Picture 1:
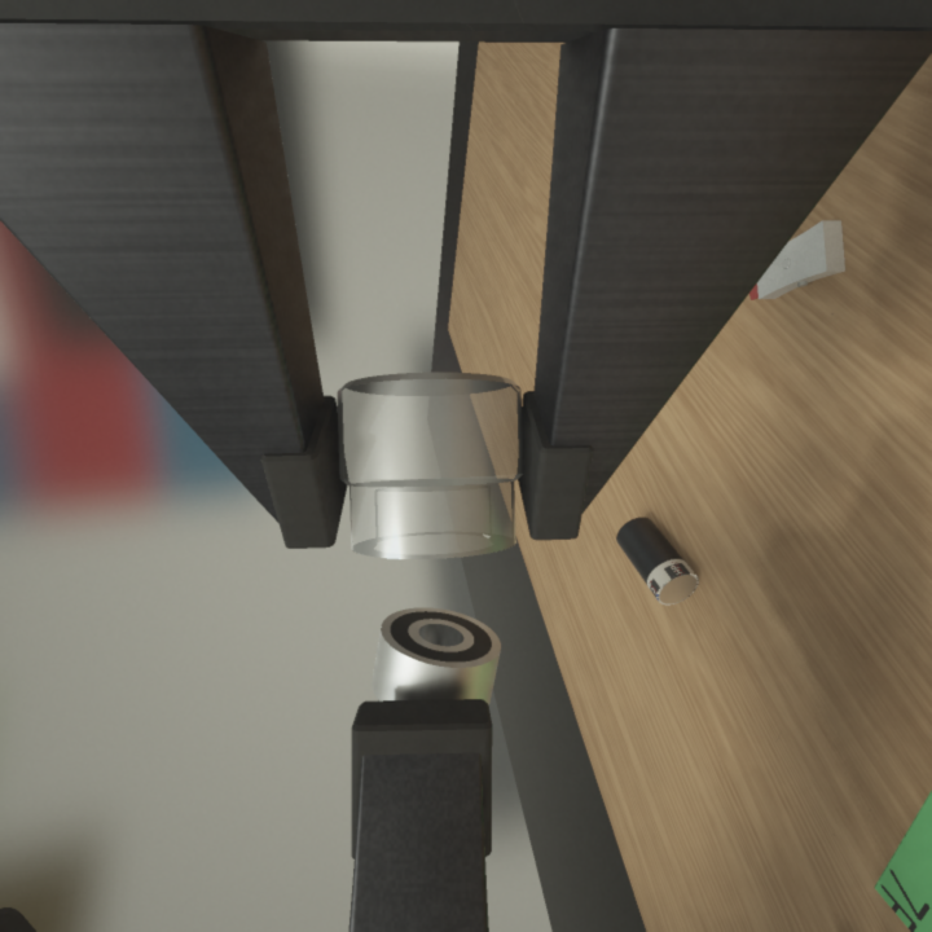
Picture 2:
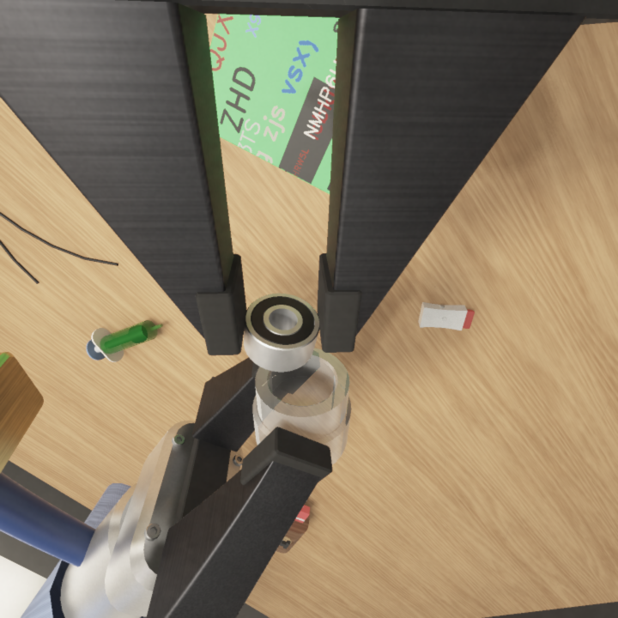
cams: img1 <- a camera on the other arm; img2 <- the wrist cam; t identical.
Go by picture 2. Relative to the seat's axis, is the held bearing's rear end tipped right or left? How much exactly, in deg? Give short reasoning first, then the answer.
Leading end at [279, 341]
10 mm back along its center line: [283, 317]
If it were straight, that would be at [278, 311]
The difference has a component of 5.4 px right
At about 4.01 px/mm, that's 5.4 / 4.01 = 1.3 mm
Its rear end leans asin(1.3 / 10) = 7° that way, so its leading end points left
Answer: 7° right

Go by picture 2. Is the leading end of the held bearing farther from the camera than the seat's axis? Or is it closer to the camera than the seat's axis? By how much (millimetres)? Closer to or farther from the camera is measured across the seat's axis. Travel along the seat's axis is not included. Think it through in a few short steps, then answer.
Picture 2: leading end at [279, 341], seat at [302, 378]
Picture 1: leading end at [441, 634], seat at [434, 543]
Let g be the gap along the axis, d the offset away from picture 2's camera, and s the offset to the right in picture 2
s ≈ -6.3 mm
In picture 2 it looks 9.5 mm out along the axis: 0.69 g + 0.73 d + 0.03 s = 9.5
In picture 1 it looks 14.1 mm out along the axis: 0.99 g - 0.16 s = 14.1
Solving: g = 13.2 mm, d = 0.8 mm
Answer: 0.8 mm farther

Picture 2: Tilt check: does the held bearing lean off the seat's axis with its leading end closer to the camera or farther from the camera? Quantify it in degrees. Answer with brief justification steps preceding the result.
Leading end at [279, 341]
10 mm back along its center line: [283, 317]
If it were straight, that would be at [278, 311]
The difference has a component of 4.7 px closer to the camera
At about 2.36 px/mm, that's 4.7 / 2.36 = 2.0 mm
Its rear end leans asin(2.0 / 10) = 12° that way, so its leading end points farther from the camera
Answer: 12° farther
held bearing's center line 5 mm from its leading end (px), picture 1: [435, 663]
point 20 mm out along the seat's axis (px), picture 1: [437, 661]
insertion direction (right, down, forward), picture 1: [-0.03, -1.00, -0.02]
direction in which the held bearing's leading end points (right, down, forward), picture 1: [0.18, -0.97, -0.14]
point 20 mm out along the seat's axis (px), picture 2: [303, 323]
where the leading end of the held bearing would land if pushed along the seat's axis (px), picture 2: [280, 376]
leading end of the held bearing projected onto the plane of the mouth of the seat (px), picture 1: [438, 549]

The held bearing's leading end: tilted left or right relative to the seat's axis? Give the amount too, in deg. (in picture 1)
11° right
